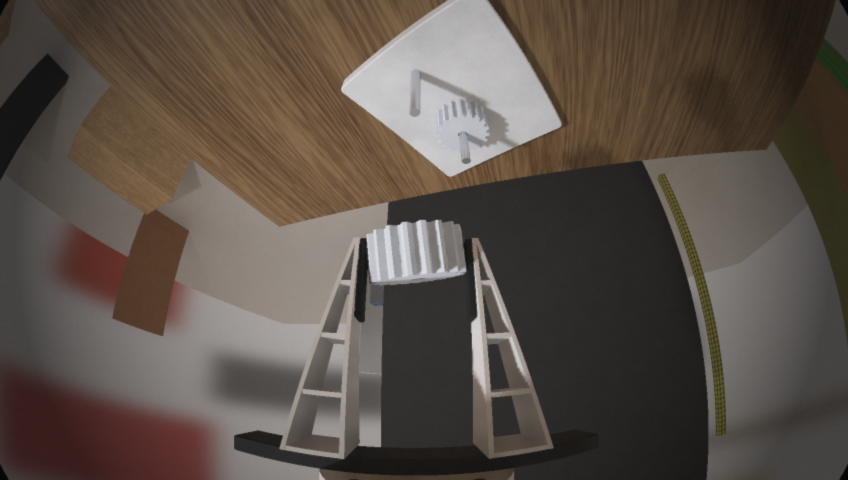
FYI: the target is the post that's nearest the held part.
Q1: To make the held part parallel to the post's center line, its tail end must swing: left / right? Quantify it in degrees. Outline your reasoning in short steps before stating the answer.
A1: Leading end at [413, 234]
10 mm back along its center line: [416, 258]
If it were straight, that would be at [413, 256]
The difference has a component of 3.1 px right
At about 2.57 px/mm, that's 3.1 / 2.57 = 1.2 mm
Its tail end leans asin(1.2 / 10) = 7° that way, so its leading end points left
=> 7° left
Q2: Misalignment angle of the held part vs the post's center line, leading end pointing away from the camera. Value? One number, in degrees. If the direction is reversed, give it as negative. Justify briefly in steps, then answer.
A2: If it were straight, the held part would be seen about 62° from end-on
It's seen about 76° from end-on
Its tail end leans 76 - 62 = 14° farther from the camera, so its leading end points closer to the camera
=> -14
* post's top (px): [414, 112]
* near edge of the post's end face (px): [414, 108]
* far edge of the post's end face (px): [414, 116]
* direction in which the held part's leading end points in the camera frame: [-0.12, -0.97, 0.21]
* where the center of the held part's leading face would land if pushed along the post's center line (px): [414, 113]
